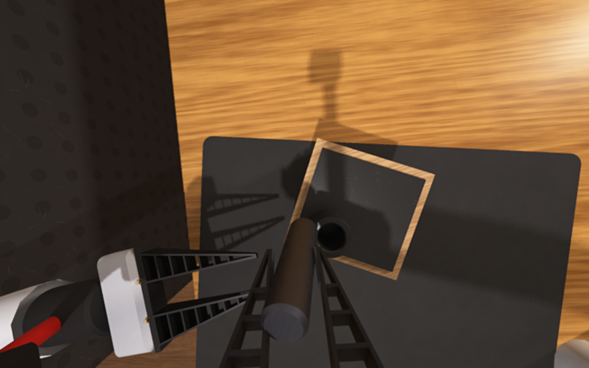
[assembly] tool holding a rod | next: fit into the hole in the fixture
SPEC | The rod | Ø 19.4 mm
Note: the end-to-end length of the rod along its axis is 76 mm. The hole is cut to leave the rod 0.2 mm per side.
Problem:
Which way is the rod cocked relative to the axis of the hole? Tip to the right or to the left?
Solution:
right
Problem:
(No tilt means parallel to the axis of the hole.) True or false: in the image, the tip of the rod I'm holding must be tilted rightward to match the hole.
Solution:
False
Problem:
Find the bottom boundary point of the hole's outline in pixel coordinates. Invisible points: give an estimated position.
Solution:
(331, 251)
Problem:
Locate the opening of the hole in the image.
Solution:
(331, 237)
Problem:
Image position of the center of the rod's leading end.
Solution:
(303, 229)
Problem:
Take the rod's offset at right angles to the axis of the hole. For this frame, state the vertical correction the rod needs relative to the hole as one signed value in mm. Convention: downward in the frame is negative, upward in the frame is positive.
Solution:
-7.0 mm
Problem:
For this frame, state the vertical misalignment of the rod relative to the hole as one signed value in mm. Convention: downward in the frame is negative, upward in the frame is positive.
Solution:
+7.0 mm
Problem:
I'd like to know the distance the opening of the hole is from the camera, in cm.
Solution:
16.9 cm
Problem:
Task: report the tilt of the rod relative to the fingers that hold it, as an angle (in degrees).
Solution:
20°
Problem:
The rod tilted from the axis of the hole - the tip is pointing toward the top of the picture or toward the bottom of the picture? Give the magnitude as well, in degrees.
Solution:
up, 15°
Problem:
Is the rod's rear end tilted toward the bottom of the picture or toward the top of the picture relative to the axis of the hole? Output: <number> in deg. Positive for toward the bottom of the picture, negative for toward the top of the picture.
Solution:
15
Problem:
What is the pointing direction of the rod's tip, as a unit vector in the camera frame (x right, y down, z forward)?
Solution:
[0.14, -0.32, 0.94]
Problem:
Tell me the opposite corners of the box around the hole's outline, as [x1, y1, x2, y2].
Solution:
[317, 224, 345, 251]
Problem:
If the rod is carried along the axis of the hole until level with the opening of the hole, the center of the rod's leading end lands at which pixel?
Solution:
(303, 227)
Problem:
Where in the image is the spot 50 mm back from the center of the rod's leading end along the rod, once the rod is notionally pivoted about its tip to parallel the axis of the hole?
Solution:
(301, 254)
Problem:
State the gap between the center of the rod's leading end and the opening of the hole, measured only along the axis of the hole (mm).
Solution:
5.0 mm
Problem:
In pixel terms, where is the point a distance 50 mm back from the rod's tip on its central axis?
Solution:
(293, 279)
